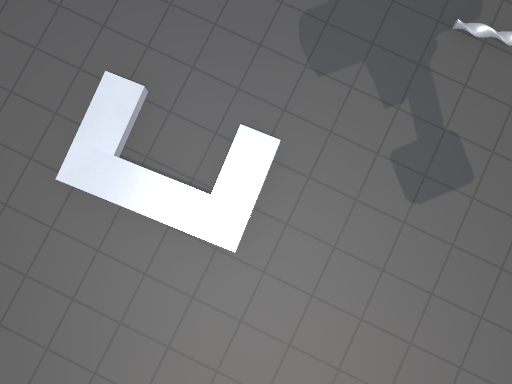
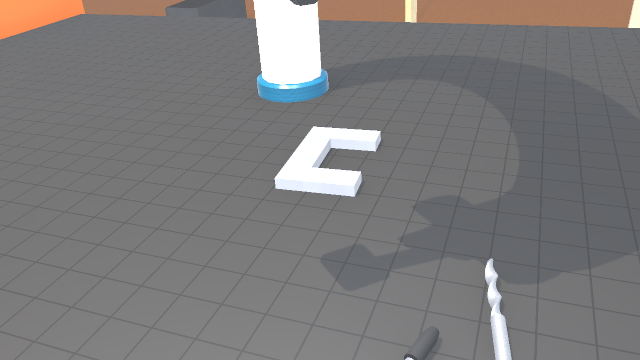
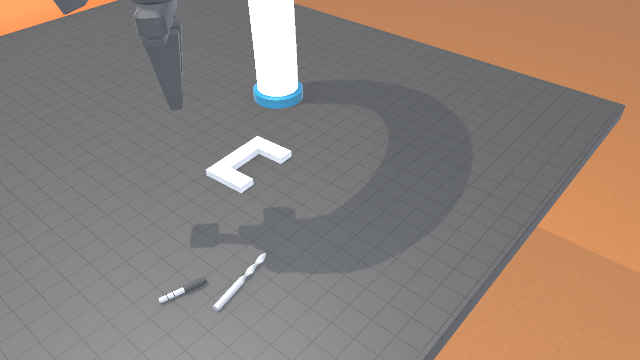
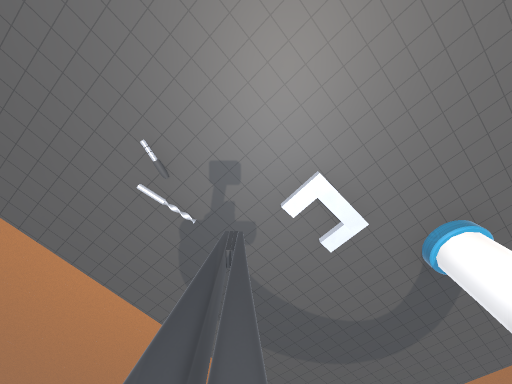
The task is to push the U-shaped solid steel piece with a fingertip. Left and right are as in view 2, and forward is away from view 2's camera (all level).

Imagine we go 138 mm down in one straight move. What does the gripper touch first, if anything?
Nothing
